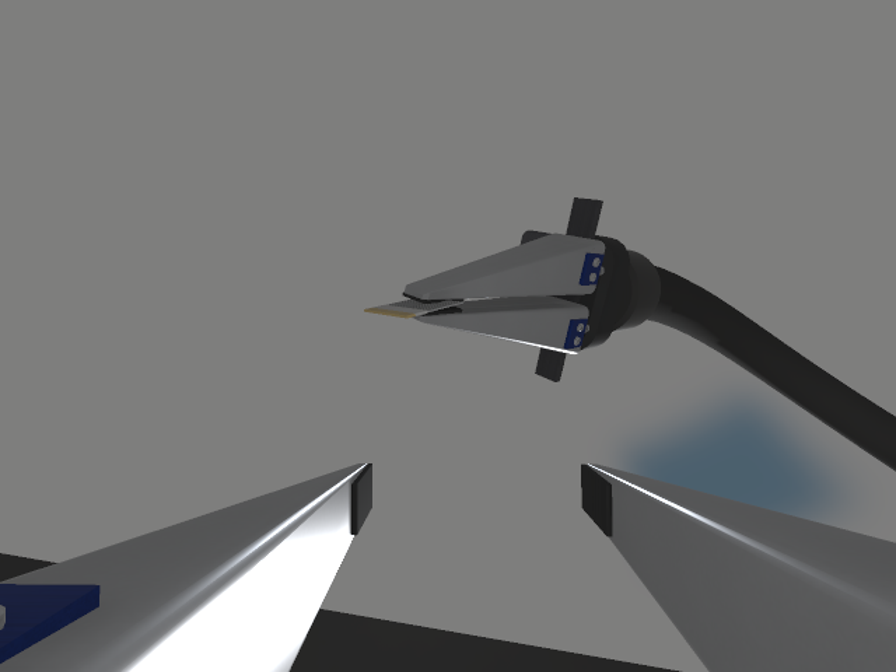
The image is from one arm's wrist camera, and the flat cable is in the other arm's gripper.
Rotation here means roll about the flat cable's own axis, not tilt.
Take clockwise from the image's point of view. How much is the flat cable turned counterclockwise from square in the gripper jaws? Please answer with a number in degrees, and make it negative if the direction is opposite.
11
